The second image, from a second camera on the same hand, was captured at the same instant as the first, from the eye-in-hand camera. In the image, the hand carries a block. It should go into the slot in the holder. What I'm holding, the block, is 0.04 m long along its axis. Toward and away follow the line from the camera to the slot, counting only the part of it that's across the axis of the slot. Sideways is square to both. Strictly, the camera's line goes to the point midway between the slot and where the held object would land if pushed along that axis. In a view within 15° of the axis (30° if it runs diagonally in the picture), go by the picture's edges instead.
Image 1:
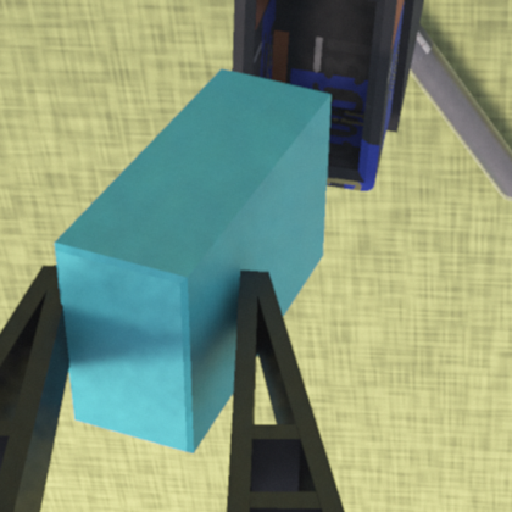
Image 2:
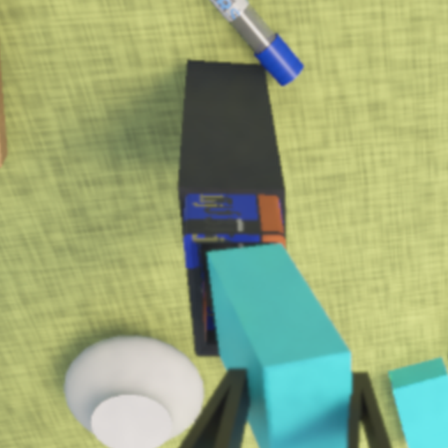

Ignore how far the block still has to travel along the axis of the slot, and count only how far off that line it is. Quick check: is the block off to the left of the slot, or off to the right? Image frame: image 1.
It's off to the left.

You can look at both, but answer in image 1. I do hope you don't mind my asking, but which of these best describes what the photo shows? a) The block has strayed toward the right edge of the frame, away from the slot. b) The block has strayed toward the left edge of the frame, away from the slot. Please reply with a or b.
b

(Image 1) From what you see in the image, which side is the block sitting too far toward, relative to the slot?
The left

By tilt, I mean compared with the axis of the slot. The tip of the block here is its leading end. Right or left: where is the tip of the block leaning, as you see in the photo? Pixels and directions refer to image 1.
right

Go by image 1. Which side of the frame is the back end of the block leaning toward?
Left

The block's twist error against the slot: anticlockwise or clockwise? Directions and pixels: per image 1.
The twist error is anticlockwise.

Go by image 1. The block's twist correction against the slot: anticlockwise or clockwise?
The twist correction is clockwise.

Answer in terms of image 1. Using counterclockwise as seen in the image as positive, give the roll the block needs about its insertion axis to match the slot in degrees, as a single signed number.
-2

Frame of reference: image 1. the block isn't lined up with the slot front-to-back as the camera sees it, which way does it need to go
forward, toward the camera
